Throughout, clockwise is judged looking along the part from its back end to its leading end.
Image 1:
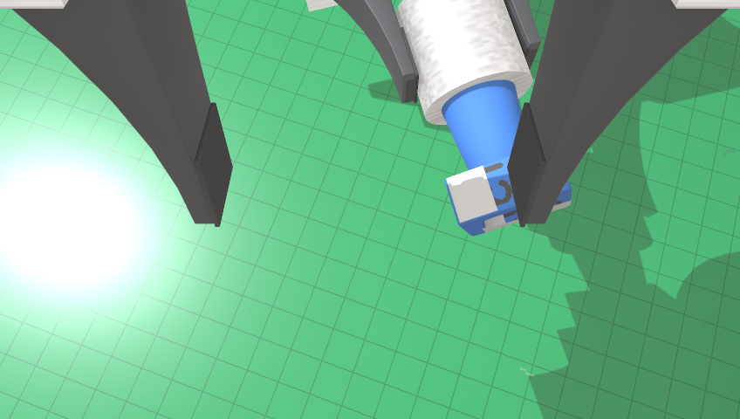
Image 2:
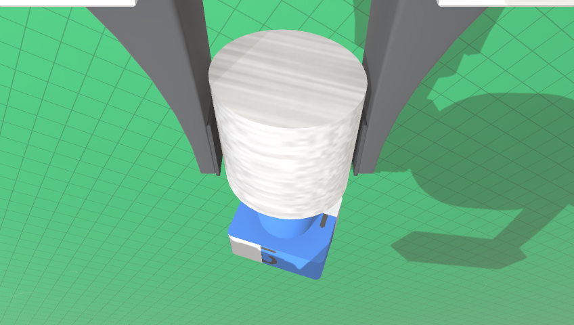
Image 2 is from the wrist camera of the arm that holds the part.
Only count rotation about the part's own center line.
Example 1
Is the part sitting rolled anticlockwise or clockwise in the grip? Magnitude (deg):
Clockwise, 18.4 degrees

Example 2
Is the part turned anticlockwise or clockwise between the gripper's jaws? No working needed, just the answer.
Clockwise
